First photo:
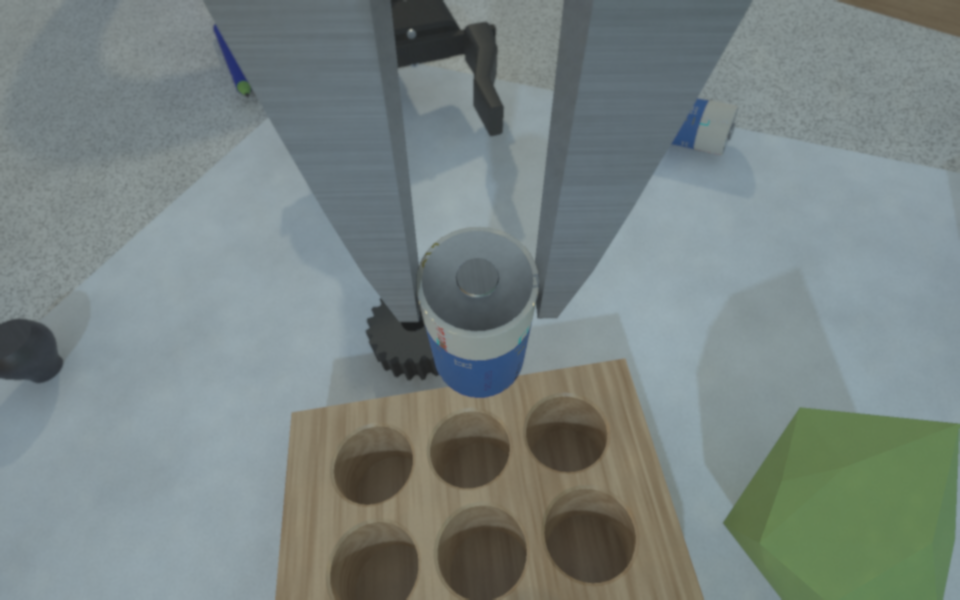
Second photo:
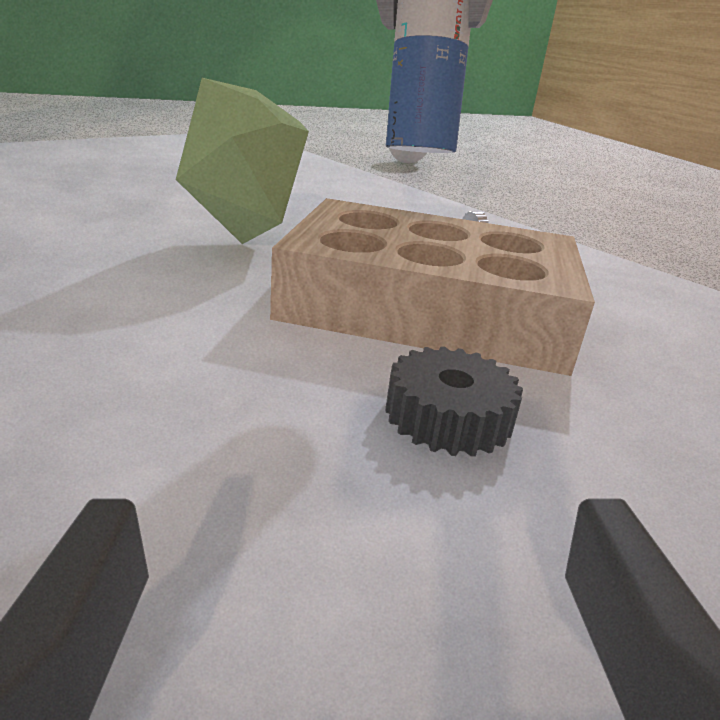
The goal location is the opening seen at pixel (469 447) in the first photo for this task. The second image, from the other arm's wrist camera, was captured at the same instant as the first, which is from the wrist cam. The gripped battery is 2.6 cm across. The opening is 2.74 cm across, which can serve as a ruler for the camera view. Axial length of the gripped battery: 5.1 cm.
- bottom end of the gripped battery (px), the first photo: (479, 354)
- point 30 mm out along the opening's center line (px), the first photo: (457, 407)
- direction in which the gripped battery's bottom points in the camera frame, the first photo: [0.00, 0.40, 0.92]
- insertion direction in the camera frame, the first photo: [0.10, 0.60, 0.80]
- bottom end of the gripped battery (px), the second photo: (420, 149)
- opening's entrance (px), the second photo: (430, 253)
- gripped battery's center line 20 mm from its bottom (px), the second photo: (426, 91)
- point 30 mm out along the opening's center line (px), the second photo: (442, 179)
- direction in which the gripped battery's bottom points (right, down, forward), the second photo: [-0.08, 0.96, 0.26]
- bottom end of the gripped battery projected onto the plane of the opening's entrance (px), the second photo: (405, 257)
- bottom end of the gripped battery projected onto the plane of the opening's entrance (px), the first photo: (492, 416)

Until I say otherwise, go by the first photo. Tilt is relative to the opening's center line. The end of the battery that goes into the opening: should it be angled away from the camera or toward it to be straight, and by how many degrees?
Toward the camera, 14.2°

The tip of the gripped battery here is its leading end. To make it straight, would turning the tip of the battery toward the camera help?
Yes

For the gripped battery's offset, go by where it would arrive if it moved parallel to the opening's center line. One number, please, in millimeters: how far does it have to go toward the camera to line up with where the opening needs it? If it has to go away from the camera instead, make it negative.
+8.7 mm

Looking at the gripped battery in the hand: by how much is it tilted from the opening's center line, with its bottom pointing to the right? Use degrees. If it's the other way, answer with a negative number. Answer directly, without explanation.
-2.3

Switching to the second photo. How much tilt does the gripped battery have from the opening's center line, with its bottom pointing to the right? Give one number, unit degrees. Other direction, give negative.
+2.7

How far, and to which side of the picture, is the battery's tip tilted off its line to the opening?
2.7° to the right
